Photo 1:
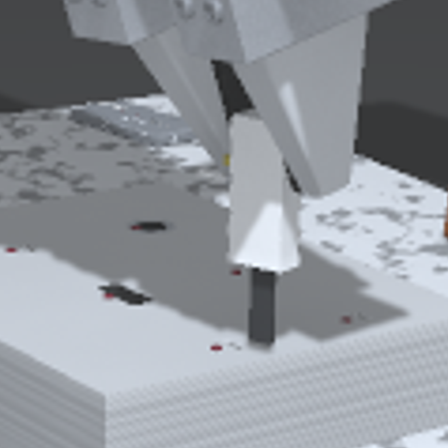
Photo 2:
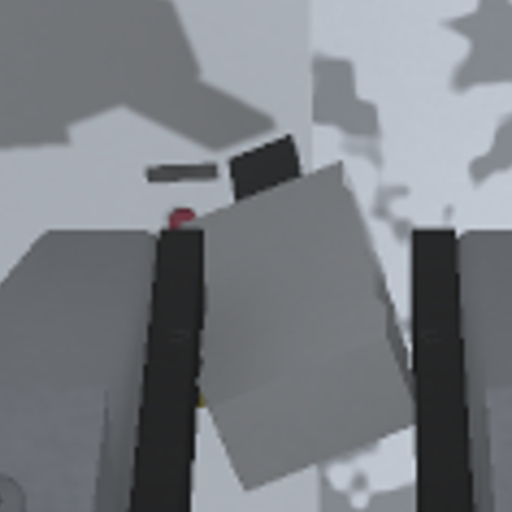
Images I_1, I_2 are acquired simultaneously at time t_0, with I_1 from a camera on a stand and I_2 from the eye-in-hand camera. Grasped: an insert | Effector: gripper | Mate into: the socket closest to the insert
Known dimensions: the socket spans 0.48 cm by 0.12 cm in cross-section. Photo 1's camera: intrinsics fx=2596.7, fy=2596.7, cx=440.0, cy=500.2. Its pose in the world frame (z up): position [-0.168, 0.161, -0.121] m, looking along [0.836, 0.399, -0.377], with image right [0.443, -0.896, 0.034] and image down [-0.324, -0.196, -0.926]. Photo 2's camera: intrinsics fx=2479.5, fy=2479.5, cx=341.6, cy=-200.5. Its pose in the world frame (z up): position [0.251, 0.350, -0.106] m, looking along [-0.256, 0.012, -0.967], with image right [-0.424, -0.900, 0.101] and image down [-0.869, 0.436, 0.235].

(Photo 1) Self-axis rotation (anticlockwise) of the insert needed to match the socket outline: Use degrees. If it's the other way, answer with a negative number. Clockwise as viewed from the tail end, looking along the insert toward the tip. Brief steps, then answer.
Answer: Across its tip, its midline runs from [250, 339] to [272, 345]
Matched to the socket, that would run from [253, 338] to [269, 346]
So it's rolled about 20° anticlockwise
=> -20
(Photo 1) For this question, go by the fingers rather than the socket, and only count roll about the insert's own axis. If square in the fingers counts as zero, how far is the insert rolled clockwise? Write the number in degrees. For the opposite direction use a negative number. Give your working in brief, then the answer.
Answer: Across its tip, its midline runs from [250, 339] to [272, 345]
Square in the fingers, that would run from [253, 338] to [269, 346]
So it's rolled about 21° anticlockwise
=> -21
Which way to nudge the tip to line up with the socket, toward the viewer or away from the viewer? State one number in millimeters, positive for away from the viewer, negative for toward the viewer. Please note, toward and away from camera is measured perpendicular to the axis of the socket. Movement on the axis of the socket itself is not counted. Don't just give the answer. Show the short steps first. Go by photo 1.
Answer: Photo 1: tip at [261, 342], socket at [233, 345]
Photo 2: tip at [261, 152], socket at [182, 173]
Let g be the gap along the axis, d the offset away from photo 1's camera, and s the offset to the right in photo 1
s ≈ 4.6 mm
In photo 1 it looks 0.5 mm out along the axis: 0.95 g + 0.32 d = 0.5
In photo 2 it looks 5.4 mm across the axis (right is positive): -0.78 d + 0.63 s = 5.4
Solving: g = 1.6 mm, d = -3.2 mm
=> 3.2
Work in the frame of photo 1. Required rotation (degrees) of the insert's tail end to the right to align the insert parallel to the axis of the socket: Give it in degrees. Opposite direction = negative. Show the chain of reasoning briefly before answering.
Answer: Tip at [261, 342]
30 mm back along its center line: [265, 167]
If it were straight, that would be at [262, 167]
The difference has a component of 3.1 px to the right
At about 6.15 px/mm, that's 3.1 / 6.15 = 0.5 mm
Its tail end leans asin(0.5 / 30) = 1° that way, so its tip points to the left
=> -1
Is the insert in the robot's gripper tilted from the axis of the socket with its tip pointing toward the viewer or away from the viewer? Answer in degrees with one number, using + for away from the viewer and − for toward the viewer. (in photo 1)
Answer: 0
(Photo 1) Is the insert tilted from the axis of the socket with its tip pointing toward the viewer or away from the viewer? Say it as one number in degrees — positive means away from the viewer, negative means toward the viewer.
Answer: 0
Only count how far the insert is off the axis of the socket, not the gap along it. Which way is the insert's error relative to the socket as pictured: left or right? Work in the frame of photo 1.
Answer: Right
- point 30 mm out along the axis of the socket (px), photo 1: [234, 172]
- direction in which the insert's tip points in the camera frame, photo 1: [-0.05, 0.93, 0.37]
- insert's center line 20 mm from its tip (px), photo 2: [286, 272]
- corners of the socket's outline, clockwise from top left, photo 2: [146, 167], [217, 163], [218, 179], [146, 183]
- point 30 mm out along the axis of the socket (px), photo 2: [203, 378]
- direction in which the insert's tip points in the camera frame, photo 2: [-0.10, -0.22, 0.97]
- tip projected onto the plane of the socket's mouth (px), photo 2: [260, 142]
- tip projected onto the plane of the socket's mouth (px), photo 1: [261, 351]
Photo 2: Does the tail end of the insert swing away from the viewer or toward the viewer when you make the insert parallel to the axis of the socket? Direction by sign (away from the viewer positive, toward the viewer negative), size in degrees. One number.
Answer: 1
